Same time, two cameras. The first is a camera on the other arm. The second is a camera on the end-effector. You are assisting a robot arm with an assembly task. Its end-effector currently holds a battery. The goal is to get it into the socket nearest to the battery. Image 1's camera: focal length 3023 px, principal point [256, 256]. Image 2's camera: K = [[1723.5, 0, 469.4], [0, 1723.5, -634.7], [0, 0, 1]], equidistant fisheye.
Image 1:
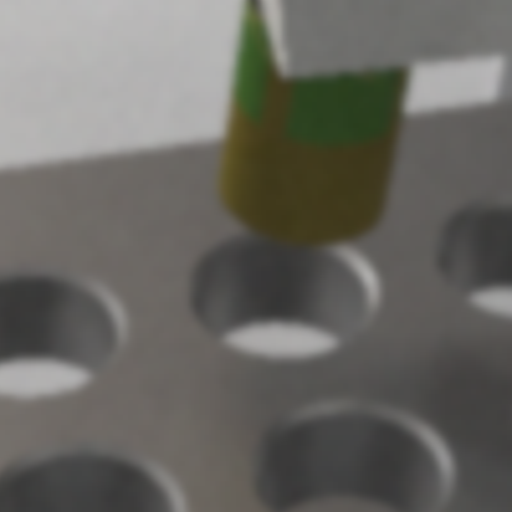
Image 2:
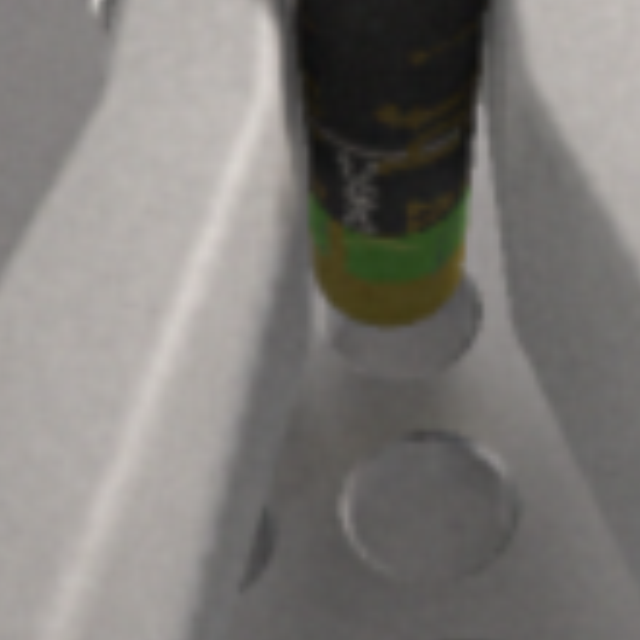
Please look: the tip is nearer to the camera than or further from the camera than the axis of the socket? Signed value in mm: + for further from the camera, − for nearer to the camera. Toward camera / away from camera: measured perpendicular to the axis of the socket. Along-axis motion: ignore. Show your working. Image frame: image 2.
Image 2: tip at [387, 263], socket at [399, 310]
Image 1: tip at [300, 197], socket at [283, 291]
Let g be the gap along the axis, d the offset away from image 2's camera, and s the offset to the right in image 2
s ≈ -0.7 mm
In image 2 it looks 3.4 mm out along the axis: 0.49 g + 0.87 d = 3.4
In image 1 it looks 5.8 mm out along the axis: 0.74 g - 0.13 d + 0.66 s = 5.8
Solving: g = 8.3 mm, d = -0.8 mm
Final answer: -0.8
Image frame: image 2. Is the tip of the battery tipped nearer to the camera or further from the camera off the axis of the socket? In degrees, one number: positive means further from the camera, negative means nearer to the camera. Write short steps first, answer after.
If it were straight, the battery would be seen about 31° from end-on
It's seen about 25° from end-on
Its back end leans 31 - 25 = 6° nearer to the camera, so its tip points further from the camera
Final answer: 6
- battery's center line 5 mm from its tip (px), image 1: [311, 133]
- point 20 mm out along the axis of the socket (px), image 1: [294, 39]
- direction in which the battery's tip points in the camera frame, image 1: [-0.13, 0.77, 0.62]
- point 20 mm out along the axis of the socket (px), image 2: [392, 163]
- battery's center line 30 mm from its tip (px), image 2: [390, 39]
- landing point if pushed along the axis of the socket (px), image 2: [390, 318]
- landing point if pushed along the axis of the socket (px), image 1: [295, 296]
